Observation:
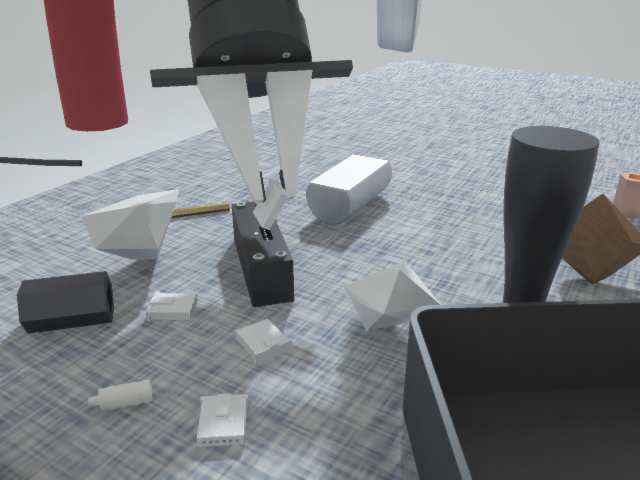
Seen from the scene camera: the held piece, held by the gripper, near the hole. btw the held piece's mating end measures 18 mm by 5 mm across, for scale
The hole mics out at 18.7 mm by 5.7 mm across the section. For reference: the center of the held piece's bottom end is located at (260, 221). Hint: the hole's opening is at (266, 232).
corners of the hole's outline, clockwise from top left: (258, 226), (268, 225), (273, 239), (263, 240)
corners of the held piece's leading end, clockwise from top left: (252, 212), (259, 215), (269, 230), (261, 227)
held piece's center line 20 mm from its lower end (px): (277, 190)
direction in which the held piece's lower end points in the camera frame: [-0.49, 0.82, 0.29]
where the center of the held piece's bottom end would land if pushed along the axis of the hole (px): (261, 236)
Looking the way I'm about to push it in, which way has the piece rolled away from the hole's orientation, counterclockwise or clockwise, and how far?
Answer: Counterclockwise, 9°.
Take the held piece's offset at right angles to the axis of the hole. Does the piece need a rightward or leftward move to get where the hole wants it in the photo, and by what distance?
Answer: Rightward, 2.6 mm
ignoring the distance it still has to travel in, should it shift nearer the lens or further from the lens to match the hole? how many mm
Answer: further from the lens, 3.8 mm
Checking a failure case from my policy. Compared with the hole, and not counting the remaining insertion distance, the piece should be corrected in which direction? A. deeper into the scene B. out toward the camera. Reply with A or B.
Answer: A
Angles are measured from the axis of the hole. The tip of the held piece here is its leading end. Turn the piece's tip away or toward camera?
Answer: away
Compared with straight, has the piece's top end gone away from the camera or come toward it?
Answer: Away
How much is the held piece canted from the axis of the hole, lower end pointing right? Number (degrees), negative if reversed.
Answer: -30
